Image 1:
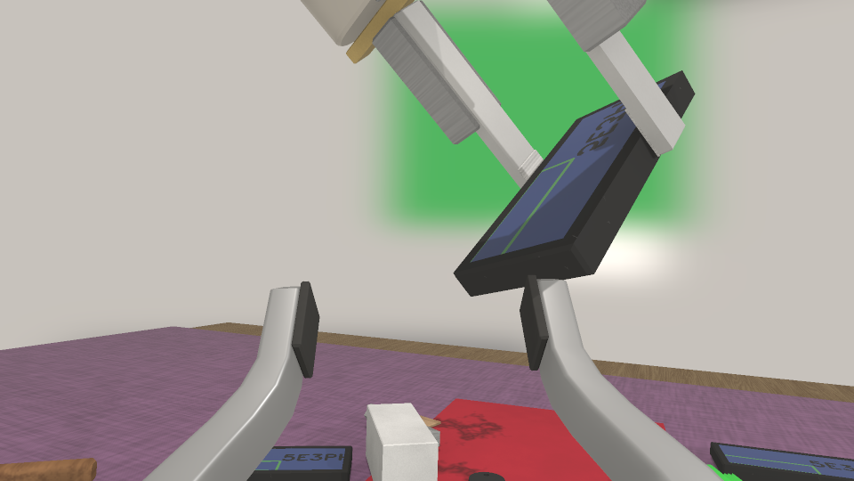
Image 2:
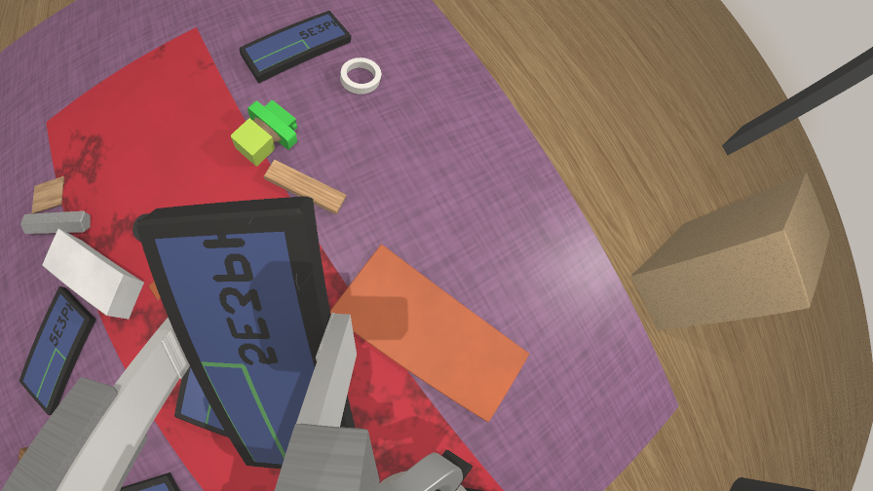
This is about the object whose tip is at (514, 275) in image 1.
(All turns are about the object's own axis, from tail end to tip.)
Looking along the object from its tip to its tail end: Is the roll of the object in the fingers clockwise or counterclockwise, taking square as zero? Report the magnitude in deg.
Clockwise, 5°
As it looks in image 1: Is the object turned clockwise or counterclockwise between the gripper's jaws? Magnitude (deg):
Clockwise, 5°
